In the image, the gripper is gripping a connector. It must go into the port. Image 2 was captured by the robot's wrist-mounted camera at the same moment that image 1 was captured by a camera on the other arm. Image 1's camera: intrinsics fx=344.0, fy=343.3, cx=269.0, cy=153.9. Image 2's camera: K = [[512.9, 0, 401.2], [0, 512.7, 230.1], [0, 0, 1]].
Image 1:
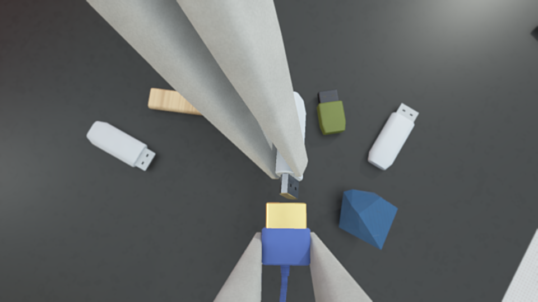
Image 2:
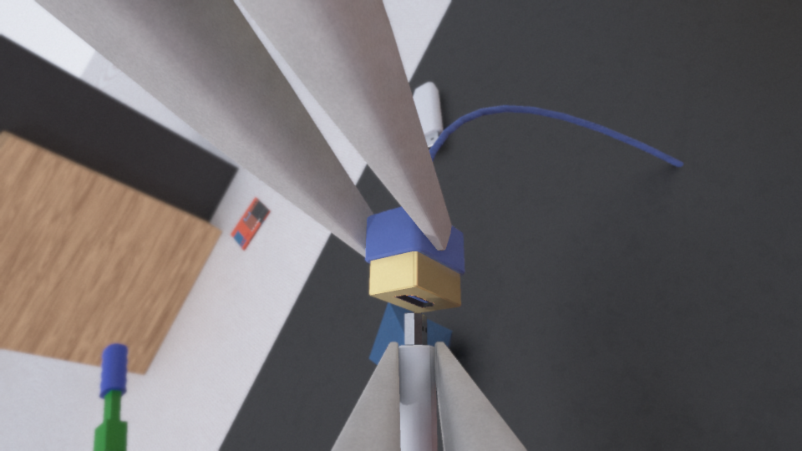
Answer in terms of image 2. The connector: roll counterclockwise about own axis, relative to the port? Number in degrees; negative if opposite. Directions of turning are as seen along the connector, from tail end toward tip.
-23
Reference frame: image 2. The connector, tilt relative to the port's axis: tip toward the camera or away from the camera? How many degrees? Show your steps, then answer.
If it were straight, the connector would be seen about 77° from end-on
It's seen about 84° from end-on
Its tail end leans 84 - 77 = 7° away from the camera, so its tip points toward the camera
Answer: Toward, 7°
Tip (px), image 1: (287, 196)
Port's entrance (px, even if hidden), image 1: (285, 204)
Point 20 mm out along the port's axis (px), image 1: (285, 159)
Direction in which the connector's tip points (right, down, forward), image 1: [-0.08, 0.95, -0.30]
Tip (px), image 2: (416, 314)
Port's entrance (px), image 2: (416, 301)
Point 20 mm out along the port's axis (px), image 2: (416, 371)
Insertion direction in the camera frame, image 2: [0.01, -0.92, 0.38]
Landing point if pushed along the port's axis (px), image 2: (416, 303)
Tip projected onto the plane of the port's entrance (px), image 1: (287, 204)
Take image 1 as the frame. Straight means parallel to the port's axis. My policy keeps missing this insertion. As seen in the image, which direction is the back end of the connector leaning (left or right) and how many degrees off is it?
Right, 3 degrees
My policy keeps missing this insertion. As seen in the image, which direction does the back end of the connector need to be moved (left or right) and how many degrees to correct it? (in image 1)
Left, 3 degrees
